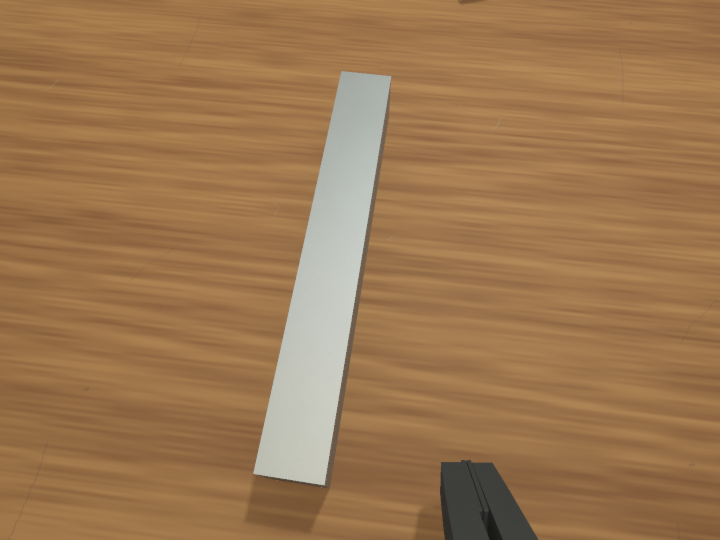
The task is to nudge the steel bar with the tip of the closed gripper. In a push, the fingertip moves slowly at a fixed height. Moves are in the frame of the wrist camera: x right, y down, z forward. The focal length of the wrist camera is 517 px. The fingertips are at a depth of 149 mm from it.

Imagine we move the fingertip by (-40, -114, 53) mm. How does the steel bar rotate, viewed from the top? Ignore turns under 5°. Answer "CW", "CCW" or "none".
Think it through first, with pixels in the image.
The push goes from (465, 474) to (334, 130).
In the image, it goes mostly up.
The center of mass is at (336, 255). Projected to the push's height, it's at (335, 246).
The push's line passes right of the center of mass.
Pushing up, right of the center of mass, turns it counterclockwise.
Answer: CCW

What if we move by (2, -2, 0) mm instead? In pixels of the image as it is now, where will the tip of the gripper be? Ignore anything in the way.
(470, 468)

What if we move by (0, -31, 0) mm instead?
(465, 368)
